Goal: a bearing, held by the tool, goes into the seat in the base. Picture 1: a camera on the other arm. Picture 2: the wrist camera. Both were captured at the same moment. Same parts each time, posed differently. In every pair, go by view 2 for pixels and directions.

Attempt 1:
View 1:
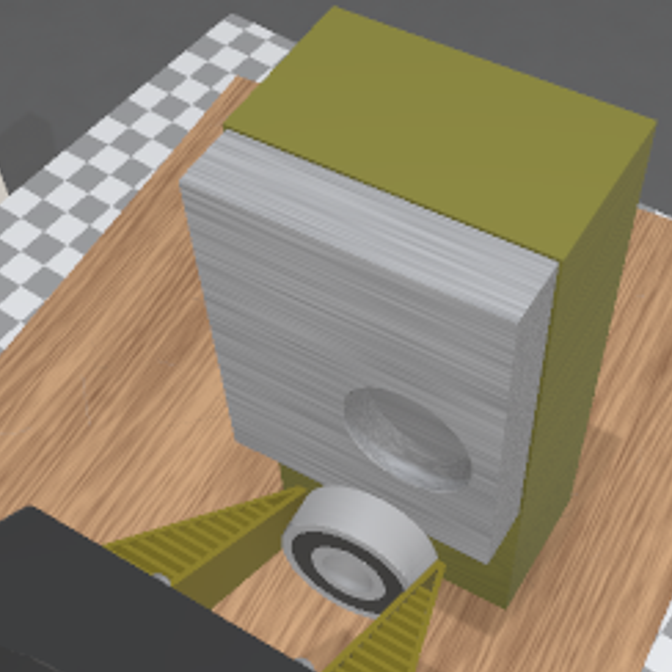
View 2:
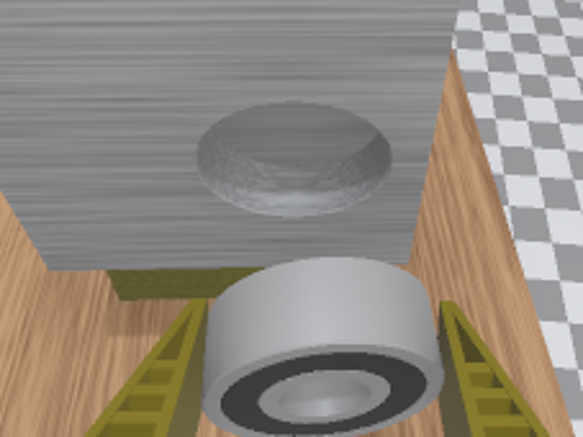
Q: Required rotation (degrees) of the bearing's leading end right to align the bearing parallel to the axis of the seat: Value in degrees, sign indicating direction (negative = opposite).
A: 4
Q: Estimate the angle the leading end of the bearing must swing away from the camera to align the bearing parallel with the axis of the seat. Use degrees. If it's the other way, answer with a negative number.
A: -3
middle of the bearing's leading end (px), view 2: [319, 316]
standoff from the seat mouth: 25.3 mm

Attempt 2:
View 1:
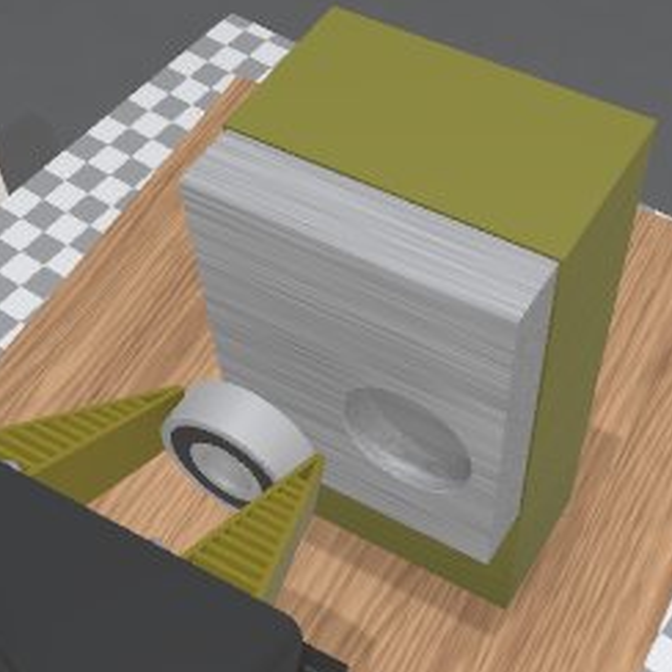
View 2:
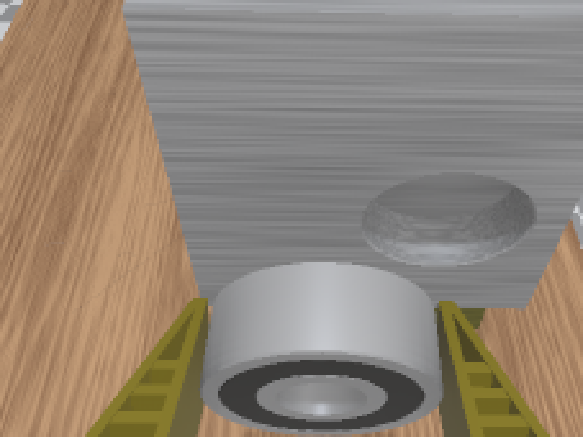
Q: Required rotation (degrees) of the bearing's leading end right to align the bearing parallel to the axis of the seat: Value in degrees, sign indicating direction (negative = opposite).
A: 0
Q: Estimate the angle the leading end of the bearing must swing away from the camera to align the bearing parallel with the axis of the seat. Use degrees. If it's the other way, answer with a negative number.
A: 0
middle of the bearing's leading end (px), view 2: [323, 315]
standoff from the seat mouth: 25.6 mm

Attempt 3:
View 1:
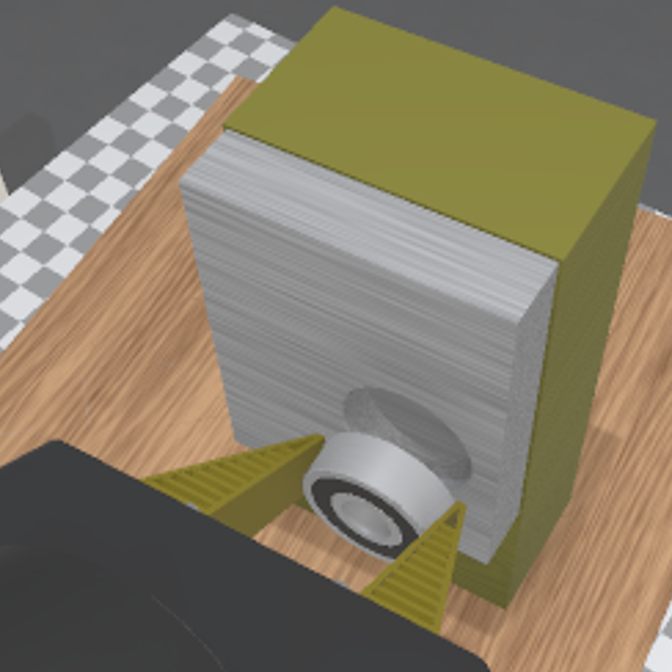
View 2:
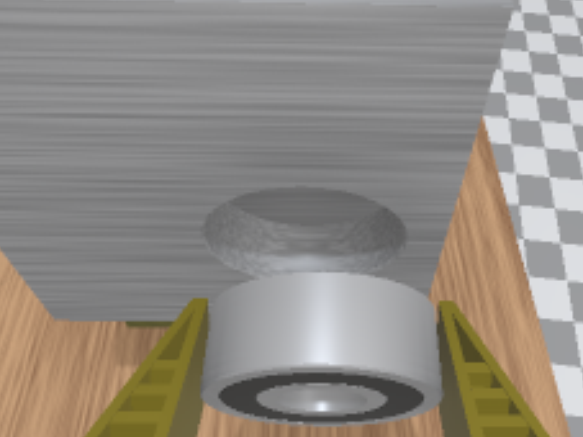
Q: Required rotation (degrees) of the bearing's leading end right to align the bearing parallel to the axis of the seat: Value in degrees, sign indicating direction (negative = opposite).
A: 0
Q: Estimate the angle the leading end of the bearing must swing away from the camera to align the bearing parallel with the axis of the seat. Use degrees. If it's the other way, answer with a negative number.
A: 2
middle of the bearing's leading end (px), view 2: [323, 314]
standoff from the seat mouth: 13.6 mm

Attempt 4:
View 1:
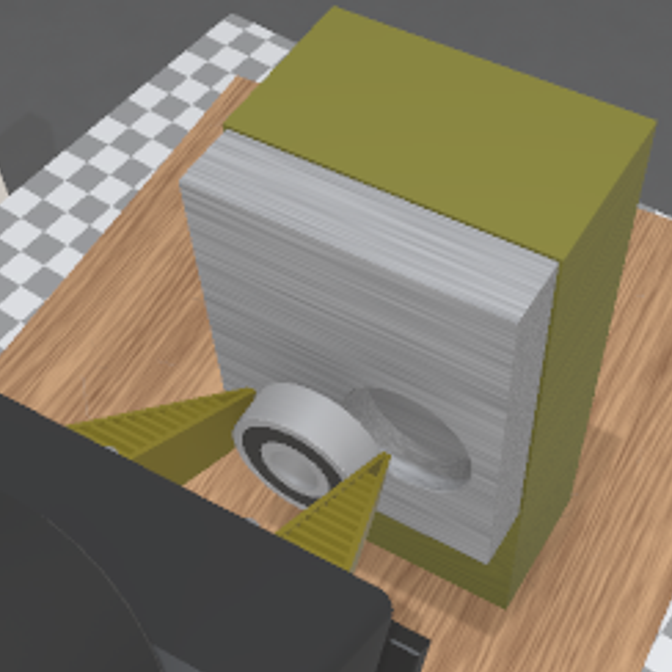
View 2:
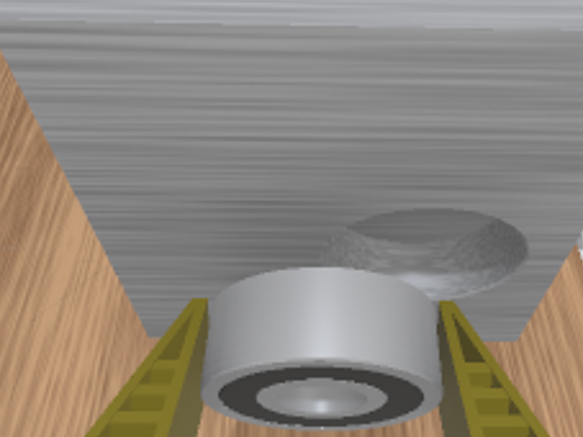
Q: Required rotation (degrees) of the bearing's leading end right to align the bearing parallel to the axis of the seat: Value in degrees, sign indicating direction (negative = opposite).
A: 0
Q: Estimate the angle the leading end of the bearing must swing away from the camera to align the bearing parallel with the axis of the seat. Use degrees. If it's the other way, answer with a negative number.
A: 0
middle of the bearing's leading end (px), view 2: [323, 315]
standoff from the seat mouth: 10.8 mm
